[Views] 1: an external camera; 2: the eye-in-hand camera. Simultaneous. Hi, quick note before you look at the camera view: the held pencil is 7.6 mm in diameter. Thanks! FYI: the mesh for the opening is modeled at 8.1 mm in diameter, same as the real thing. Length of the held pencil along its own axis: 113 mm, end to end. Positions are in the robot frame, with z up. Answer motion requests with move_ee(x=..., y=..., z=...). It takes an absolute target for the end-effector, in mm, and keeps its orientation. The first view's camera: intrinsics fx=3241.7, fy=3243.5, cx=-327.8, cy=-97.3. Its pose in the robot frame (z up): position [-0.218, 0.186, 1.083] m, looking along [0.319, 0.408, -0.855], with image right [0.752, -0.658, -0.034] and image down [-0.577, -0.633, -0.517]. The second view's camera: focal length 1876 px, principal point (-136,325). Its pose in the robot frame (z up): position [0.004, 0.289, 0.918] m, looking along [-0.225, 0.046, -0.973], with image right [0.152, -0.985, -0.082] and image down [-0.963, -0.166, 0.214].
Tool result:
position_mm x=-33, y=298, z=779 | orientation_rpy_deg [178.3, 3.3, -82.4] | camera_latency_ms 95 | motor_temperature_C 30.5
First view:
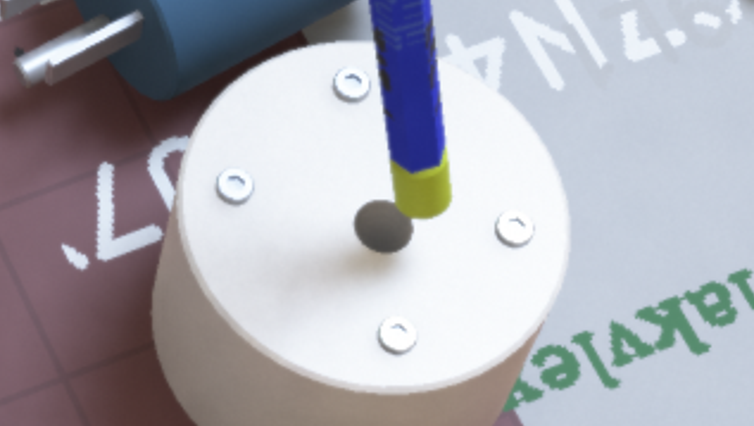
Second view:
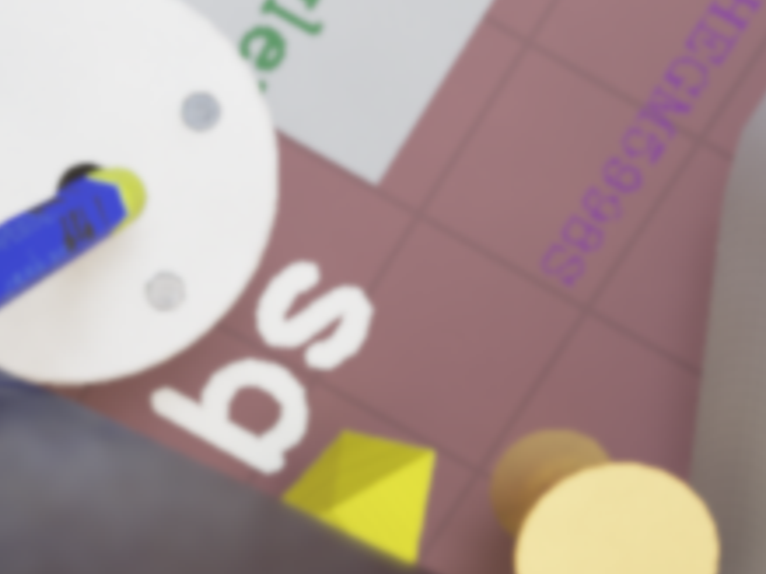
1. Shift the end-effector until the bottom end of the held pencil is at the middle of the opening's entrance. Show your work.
Now at x=-33, y=298, z=779
Move by x=-2, y=3, z=-11
x: -33 - 2 = -35
y: 298 + 3 = 301
z: 779 - 11 = 768
=> move_ee(x=-35, y=301, z=768)
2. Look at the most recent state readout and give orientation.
[178.3, 3.3, -82.4]
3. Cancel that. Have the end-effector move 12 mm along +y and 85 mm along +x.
move_ee(x=52, y=310, z=779)
